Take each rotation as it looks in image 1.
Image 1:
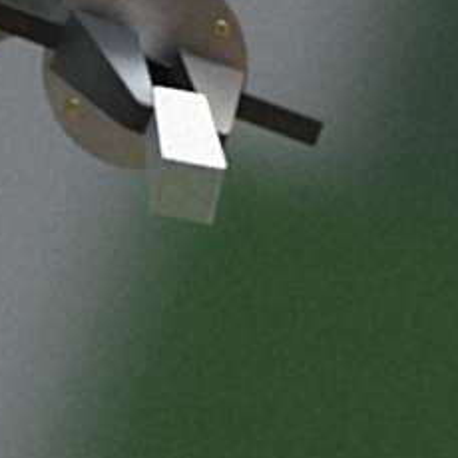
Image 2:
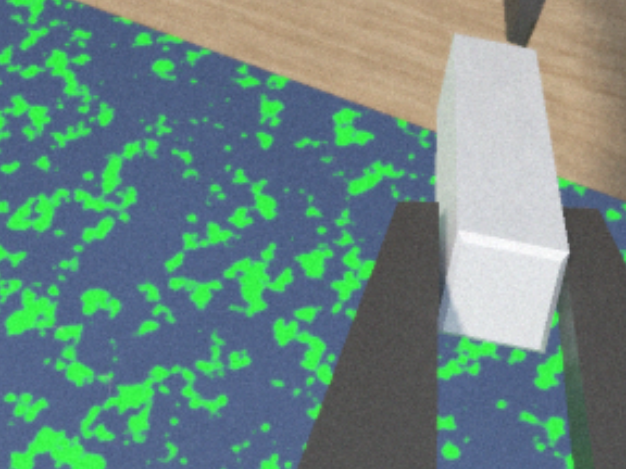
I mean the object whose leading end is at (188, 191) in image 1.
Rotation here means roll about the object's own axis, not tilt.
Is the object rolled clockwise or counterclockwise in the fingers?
counterclockwise
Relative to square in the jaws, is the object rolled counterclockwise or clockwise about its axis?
counterclockwise
